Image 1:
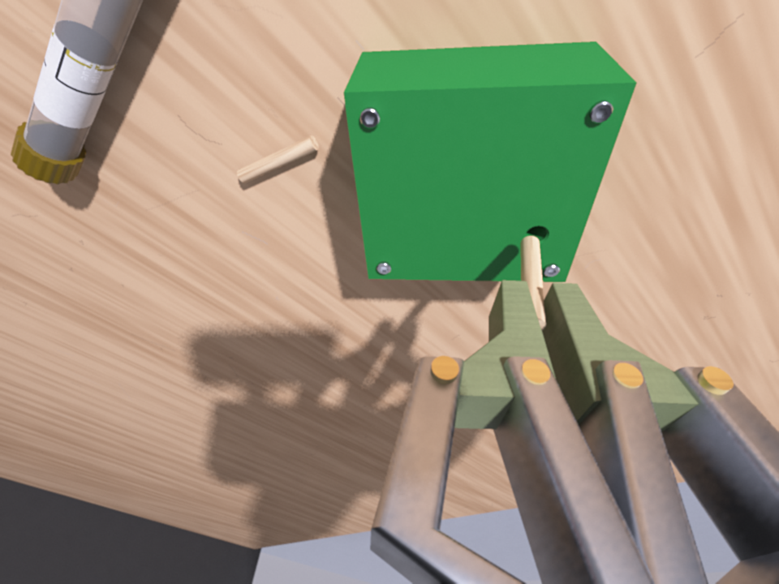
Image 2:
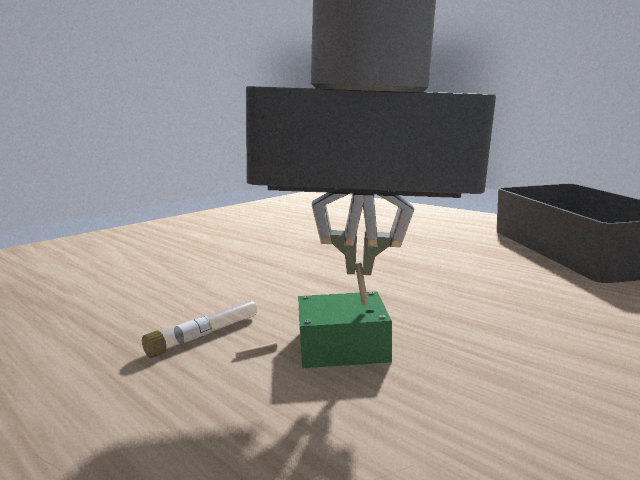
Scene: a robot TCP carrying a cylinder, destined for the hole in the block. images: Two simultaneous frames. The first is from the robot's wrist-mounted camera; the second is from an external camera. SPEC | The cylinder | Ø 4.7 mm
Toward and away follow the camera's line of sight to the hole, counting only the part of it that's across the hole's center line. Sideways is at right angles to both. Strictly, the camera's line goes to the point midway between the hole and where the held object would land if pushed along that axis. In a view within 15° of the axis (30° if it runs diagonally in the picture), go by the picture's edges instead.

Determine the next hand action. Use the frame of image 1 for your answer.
Swing the cylinder's rear end 6 deg right and 6 deg to the far side, pivoting on its tip. Move the cylinder 2.1 mm right and 2.2 mm to the far side. Then push it straight in.
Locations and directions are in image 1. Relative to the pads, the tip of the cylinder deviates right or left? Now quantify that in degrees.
12 deg right
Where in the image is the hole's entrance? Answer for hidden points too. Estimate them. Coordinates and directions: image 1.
[536, 235]
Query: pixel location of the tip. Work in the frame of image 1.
[529, 243]
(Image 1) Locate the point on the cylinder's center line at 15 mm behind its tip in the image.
[531, 279]
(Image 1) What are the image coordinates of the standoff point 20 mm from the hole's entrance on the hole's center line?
[550, 286]
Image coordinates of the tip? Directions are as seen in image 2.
[365, 304]
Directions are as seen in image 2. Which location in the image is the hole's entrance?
[369, 311]
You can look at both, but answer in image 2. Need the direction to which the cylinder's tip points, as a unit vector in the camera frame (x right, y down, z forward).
[0.18, 0.96, 0.20]
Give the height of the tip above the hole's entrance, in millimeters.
5.2
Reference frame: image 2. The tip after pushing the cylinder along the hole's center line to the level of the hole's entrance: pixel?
[365, 311]
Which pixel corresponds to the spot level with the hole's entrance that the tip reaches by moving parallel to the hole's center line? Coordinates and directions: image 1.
[526, 231]
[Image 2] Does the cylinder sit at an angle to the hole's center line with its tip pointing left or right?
right
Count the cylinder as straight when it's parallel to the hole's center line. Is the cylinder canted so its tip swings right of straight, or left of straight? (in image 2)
Right
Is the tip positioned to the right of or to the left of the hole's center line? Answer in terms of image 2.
left
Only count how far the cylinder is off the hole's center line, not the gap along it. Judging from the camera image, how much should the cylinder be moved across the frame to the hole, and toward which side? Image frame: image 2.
2.9 mm toward the right
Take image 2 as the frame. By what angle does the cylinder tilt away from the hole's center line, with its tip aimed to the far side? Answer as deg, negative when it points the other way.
-2
